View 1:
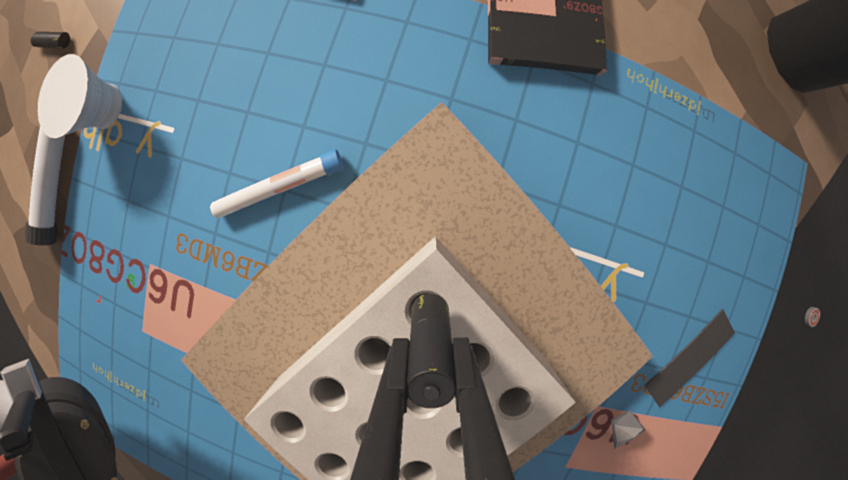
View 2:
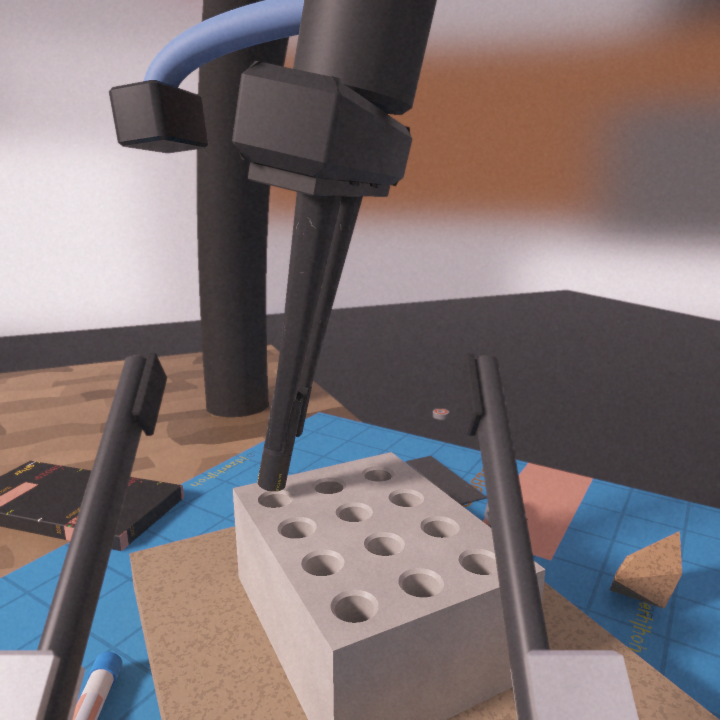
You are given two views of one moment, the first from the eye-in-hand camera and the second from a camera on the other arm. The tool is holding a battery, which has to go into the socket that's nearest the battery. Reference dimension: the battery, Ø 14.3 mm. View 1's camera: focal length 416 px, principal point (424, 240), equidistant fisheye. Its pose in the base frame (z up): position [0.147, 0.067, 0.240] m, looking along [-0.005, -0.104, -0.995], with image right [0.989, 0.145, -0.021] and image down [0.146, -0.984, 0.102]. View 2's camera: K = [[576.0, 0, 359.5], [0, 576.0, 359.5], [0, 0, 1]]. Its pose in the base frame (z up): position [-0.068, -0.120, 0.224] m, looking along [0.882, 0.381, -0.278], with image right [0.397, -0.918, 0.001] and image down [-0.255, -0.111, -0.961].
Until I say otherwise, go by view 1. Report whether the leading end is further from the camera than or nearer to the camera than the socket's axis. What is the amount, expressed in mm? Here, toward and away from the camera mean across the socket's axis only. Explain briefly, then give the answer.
View 1: leading end at (430, 309), socket at (426, 311)
View 2: leading end at (271, 484), socket at (275, 498)
Let g be the gap along the axis, d the offset away from view 1's camera, and s the offset to the right in view 1
s ≈ 1.5 mm
In view 1 it looks -0.9 mm out along the axis: 0.27 g + 0.96 d - 0.02 s = -0.9
In view 2 it looks 7.2 mm out along the axis: 0.87 g - 0.22 d + 0.44 s = 7.2
Solving: g = 6.8 mm, d = -2.8 mm
Answer: 2.8 mm nearer
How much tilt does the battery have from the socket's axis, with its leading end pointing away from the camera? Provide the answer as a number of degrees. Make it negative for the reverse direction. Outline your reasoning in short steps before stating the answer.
If it were straight, the battery would be seen about 15° from end-on
It's seen about 28° from end-on
Its back end leans 28 - 15 = 13° further from the camera, so its leading end points nearer to the camera
Answer: -13
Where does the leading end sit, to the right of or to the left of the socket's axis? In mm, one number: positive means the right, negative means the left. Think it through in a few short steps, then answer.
Leading end at (430, 309), socket at (426, 311)
Gap along the axis ≈ 6.7 mm
Pushed straight in, it lands at (430, 305)
Its miss has a component of 3.7 px to the right
Scale that way ≈ 2.47 px/mm
Offset = 3.7 / 2.47 = 1.5 mm
Answer: 1.5
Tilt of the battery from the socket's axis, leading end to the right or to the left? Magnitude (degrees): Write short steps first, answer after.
Leading end at (430, 309)
50 mm back along its center line: (431, 391)
If it were straight, that would be at (429, 357)
The difference has a component of 3.4 px to the right
At about 3.6 px/mm, that's 3.4 / 3.6 = 0.9 mm
Its back end leans asin(0.9 / 50) = 1° that way, so its leading end points to the left
Answer: 1° left
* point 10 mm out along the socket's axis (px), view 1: (426, 318)
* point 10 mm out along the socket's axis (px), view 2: (275, 480)
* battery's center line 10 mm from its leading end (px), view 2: (274, 466)
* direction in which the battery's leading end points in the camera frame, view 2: [-0.22, 0.92, 0.31]
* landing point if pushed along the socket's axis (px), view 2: (271, 496)
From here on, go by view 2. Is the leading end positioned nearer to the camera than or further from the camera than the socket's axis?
further
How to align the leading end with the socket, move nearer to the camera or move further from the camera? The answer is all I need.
nearer
